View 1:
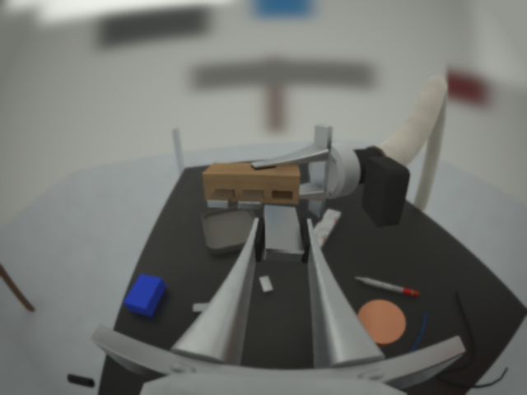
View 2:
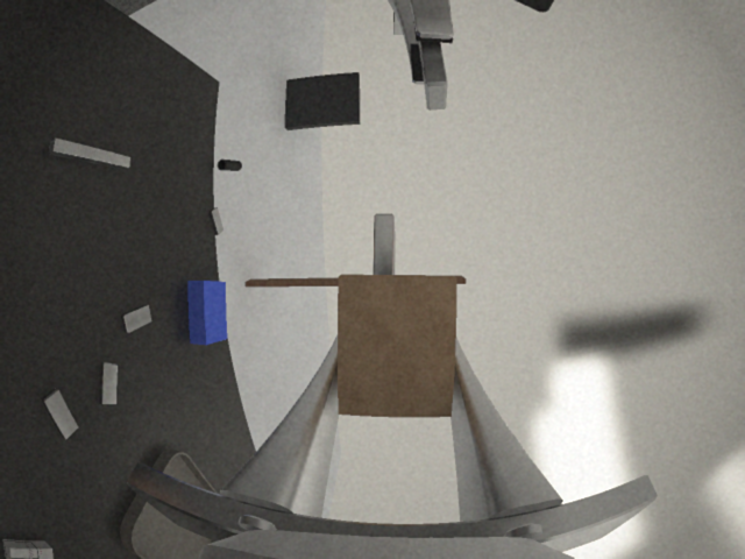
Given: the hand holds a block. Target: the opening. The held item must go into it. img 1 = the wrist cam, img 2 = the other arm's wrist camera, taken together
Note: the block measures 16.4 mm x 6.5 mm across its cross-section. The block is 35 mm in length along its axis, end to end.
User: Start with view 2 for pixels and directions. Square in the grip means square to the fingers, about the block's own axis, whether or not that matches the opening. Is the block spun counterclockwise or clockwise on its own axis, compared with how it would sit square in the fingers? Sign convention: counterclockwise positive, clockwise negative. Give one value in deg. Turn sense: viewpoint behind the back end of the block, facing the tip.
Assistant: -8

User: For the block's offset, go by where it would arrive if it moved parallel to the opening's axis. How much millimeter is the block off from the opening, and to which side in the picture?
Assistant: 16.5 mm to the right

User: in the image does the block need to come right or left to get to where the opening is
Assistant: left

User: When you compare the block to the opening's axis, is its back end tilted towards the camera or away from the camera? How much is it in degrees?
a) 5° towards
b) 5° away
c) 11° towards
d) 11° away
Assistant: a

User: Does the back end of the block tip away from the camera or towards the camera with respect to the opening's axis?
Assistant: Towards

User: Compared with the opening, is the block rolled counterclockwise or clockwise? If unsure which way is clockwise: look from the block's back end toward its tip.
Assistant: Clockwise

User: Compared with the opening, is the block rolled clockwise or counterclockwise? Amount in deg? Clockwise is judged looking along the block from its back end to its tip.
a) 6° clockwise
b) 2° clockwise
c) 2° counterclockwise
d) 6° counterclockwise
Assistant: a

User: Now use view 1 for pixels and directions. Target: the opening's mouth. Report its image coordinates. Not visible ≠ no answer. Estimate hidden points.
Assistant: (282, 195)

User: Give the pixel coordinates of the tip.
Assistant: (279, 210)

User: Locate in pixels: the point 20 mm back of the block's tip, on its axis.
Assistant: (281, 233)

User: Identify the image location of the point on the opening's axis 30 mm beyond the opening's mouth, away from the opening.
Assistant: (282, 213)

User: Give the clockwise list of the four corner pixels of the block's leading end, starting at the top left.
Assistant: (265, 205), (293, 207), (292, 215), (264, 213)

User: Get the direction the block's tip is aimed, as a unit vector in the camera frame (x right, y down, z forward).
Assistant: [-0.01, -0.46, 0.89]

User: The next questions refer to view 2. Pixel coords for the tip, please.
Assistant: (436, 98)

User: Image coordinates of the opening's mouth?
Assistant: (380, 277)

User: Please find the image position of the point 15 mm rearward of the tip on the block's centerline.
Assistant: (431, 62)

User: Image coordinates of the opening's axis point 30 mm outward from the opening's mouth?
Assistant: (381, 167)

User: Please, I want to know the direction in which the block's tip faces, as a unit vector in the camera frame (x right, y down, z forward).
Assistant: [0.04, 1.00, 0.02]

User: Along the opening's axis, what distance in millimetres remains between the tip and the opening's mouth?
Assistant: 55.2 mm

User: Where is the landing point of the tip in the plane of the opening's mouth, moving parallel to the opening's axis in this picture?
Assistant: (444, 278)

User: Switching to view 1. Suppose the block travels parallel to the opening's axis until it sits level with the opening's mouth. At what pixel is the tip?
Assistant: (280, 175)

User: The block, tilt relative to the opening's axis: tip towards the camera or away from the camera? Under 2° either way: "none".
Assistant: Towards

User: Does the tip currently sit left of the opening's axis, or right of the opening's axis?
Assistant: Left
